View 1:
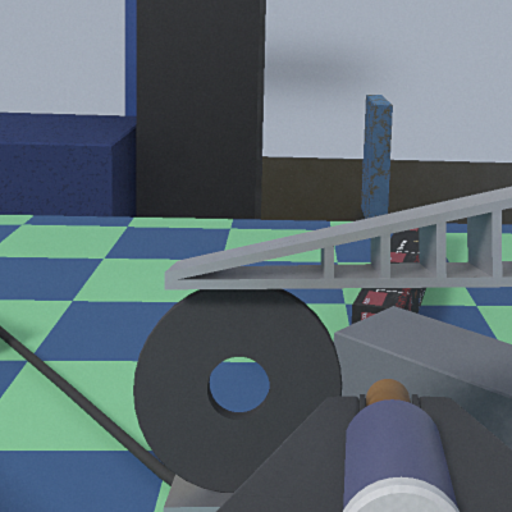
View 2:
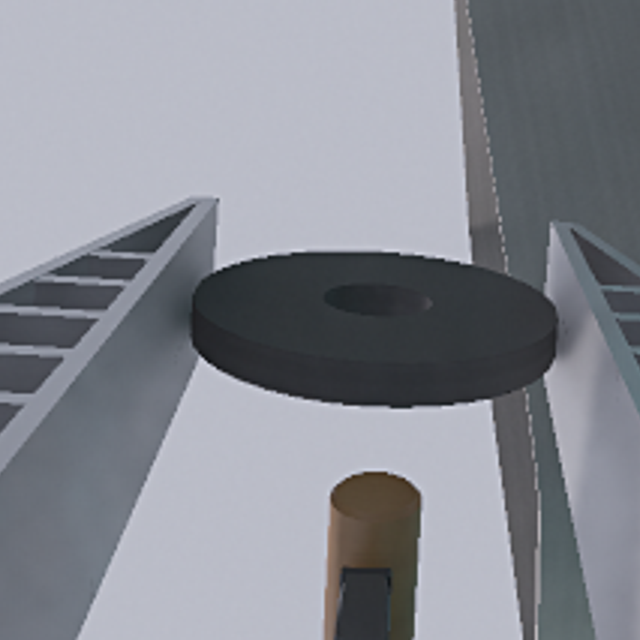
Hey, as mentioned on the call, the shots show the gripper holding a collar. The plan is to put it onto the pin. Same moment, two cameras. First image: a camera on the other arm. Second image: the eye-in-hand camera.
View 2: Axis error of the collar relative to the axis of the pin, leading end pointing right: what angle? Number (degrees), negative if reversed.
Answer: -1

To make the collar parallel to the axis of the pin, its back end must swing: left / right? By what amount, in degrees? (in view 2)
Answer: Left, 1°
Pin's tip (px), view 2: (376, 491)

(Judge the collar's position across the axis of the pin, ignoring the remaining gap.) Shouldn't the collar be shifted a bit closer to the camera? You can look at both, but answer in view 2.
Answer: Yes

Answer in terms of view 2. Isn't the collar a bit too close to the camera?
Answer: No
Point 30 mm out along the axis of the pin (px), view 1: (383, 354)
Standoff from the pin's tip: 1.8 mm
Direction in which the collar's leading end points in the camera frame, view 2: [-0.08, 0.99, 0.07]
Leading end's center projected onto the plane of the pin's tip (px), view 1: (236, 391)
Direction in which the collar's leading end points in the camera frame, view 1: [0.07, -0.04, -1.00]
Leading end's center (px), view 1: (238, 388)
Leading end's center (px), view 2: (374, 340)
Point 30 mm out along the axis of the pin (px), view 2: (394, 150)
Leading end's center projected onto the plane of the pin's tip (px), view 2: (373, 356)

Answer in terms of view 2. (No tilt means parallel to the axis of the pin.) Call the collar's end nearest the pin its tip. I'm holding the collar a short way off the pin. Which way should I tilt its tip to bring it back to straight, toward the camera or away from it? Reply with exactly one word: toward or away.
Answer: away
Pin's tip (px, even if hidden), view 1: (387, 400)
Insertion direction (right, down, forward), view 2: [-0.06, 0.99, 0.16]
